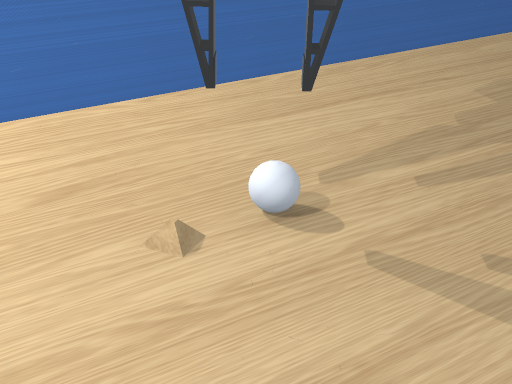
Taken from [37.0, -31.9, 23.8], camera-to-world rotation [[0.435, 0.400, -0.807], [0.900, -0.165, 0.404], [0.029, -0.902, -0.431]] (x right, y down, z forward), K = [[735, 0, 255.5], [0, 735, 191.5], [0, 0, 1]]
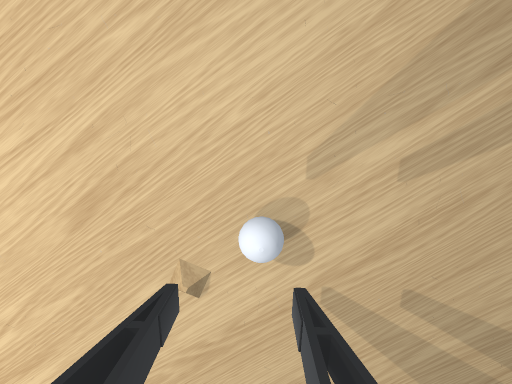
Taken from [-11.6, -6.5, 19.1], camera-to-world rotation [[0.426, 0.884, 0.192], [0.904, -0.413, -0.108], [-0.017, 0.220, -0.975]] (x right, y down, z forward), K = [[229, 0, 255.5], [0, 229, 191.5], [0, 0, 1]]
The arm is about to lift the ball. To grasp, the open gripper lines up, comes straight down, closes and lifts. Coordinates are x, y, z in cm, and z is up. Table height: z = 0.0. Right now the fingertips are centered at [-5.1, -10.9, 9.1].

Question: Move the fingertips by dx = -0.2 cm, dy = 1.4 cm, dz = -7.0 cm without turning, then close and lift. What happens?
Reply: It's held firmly, and lifts cleanly.

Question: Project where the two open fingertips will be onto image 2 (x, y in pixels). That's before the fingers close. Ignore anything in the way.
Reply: [223, 229] and [295, 231]

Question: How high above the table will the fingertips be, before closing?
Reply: 2.1 cm

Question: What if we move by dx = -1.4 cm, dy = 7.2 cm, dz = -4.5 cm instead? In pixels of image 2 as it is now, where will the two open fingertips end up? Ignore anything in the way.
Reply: [288, 194] and [376, 196]

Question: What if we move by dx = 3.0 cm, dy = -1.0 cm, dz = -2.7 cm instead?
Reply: [203, 312] and [291, 315]

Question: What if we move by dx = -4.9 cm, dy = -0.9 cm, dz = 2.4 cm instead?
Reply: [69, 243] and [225, 248]

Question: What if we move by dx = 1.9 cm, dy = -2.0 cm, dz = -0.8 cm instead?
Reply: [170, 327] and [271, 331]

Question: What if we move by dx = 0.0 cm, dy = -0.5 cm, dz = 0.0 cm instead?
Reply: [170, 301] and [283, 304]

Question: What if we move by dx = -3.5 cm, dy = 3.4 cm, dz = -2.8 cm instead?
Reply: [217, 195] and [316, 198]

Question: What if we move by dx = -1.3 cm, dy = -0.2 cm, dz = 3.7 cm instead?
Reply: [117, 344] and [288, 350]
